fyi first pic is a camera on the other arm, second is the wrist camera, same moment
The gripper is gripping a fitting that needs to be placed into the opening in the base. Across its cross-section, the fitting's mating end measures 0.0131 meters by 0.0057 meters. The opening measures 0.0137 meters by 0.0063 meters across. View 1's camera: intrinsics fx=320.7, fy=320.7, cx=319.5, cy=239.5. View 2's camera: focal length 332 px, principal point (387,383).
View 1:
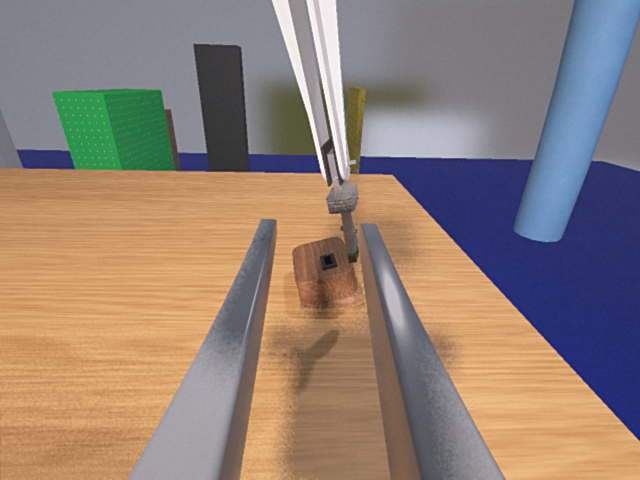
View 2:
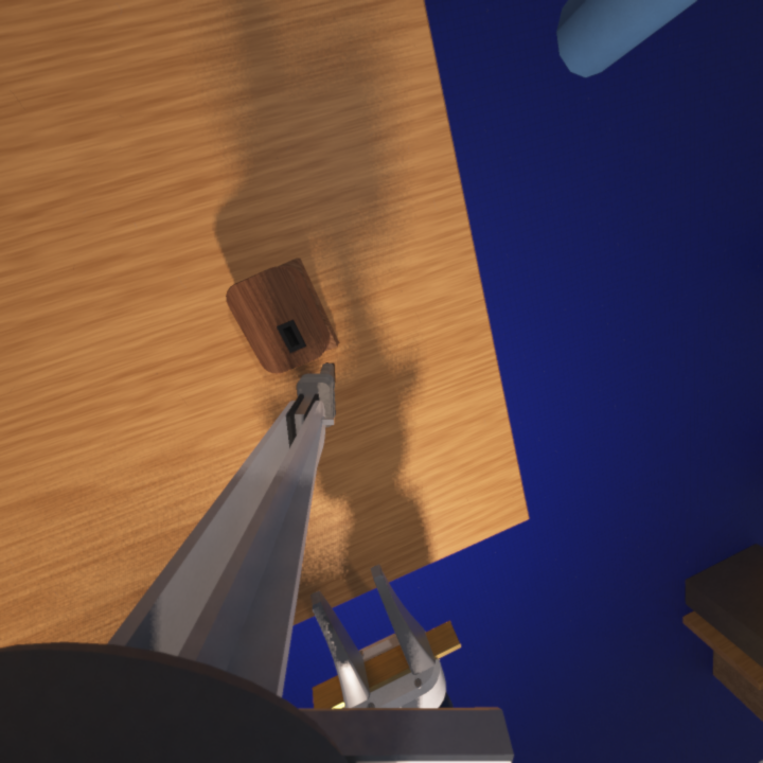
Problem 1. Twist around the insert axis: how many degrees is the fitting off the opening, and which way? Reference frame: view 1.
22°, clockwise
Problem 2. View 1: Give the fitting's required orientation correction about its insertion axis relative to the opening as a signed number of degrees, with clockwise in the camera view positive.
-22°
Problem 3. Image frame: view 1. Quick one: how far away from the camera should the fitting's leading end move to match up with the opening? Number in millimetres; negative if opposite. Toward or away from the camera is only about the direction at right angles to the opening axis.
+27.7
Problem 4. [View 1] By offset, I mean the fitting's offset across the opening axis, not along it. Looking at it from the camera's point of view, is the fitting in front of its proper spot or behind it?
front
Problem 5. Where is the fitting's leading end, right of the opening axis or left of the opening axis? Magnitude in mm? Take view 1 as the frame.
Right, 20.4 mm
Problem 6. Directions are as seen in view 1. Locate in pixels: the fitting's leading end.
(354,258)
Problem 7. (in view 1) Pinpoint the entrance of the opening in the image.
(328,260)
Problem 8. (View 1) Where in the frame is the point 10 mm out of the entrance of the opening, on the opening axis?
(325,250)
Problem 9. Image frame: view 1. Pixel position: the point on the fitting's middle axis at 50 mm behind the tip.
(342,195)
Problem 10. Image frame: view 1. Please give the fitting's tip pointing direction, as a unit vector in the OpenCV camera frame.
[0.21, 0.86, 0.46]
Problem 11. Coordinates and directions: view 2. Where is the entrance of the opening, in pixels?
(291,336)
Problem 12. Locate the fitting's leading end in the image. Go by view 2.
(330,371)
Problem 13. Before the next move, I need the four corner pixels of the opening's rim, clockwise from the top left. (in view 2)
(282,329), (290,325), (300,344), (291,347)
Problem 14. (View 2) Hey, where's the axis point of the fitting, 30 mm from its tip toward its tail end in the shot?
(322,388)
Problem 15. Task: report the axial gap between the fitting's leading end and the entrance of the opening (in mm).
14.0 mm
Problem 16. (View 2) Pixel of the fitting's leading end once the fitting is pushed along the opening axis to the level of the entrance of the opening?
(333,365)
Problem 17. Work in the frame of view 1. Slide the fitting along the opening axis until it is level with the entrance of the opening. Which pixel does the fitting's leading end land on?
(357,273)
